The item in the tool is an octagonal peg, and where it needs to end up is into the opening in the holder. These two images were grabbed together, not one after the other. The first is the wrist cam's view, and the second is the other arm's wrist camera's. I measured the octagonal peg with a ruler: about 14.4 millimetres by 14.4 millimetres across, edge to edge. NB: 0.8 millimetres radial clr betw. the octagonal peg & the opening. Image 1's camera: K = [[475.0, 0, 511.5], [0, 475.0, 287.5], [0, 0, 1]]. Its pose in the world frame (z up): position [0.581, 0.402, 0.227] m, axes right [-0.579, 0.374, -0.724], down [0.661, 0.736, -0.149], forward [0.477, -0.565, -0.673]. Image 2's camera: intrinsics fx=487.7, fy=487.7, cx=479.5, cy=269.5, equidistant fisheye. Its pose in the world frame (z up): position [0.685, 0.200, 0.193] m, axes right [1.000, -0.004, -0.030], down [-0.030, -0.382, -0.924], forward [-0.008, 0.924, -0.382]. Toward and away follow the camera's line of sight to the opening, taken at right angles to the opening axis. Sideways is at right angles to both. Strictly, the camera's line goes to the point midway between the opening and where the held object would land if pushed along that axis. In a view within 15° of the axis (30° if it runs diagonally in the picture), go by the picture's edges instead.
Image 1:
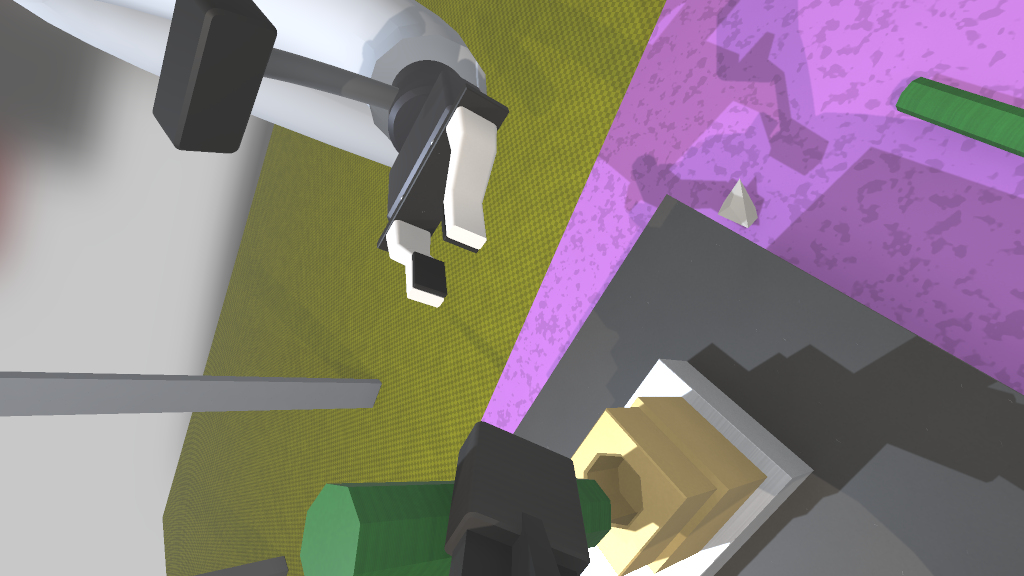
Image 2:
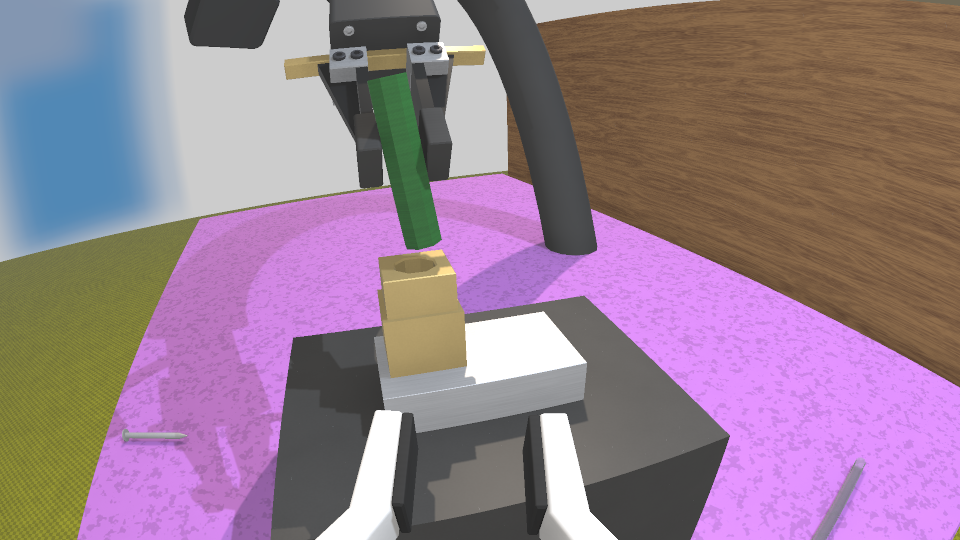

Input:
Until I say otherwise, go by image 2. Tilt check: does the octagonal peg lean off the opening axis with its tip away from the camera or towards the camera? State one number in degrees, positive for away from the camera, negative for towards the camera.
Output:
1
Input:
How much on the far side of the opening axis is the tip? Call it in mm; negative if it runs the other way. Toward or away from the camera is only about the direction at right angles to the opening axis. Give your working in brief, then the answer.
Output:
Image 2: tip at (423, 242), opening at (414, 264)
Image 1: tip at (584, 511), opening at (611, 489)
Let g be the gap along the axis, d the offset away from image 2's camera, and s the offset to the right in image 2
s ≈ 4.1 mm
In image 2 it looks 8.6 mm out along the axis: 0.93 g + 0.36 d = 8.6
In image 1 it looks 3.2 mm across the axis (down is positive): 0.92 d + 0.4 s = 3.2
Solving: g = 8.6 mm, d = 1.7 mm
So: 1.7
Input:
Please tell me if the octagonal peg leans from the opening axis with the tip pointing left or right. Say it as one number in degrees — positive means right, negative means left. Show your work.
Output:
Tip at (423, 242)
50 mm back along its center line: (395, 119)
If it were straight, that would be at (415, 116)
The difference has a component of 19.7 px left
At about 2.68 px/mm, that's 19.7 / 2.68 = 7.4 mm
Its back end leans asin(7.4 / 50) = 9° that way, so its tip points right
So: 9
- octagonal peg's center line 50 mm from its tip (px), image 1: (421, 529)
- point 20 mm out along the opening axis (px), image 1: (559, 502)
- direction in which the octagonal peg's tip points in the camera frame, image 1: [0.65, 0.27, 0.71]
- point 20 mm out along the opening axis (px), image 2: (410, 216)
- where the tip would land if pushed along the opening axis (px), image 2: (424, 262)
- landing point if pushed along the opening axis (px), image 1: (605, 505)
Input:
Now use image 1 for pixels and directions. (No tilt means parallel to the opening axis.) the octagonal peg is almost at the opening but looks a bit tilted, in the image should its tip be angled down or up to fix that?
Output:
its tip should be angled up.
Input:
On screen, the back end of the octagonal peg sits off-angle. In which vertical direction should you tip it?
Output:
Down
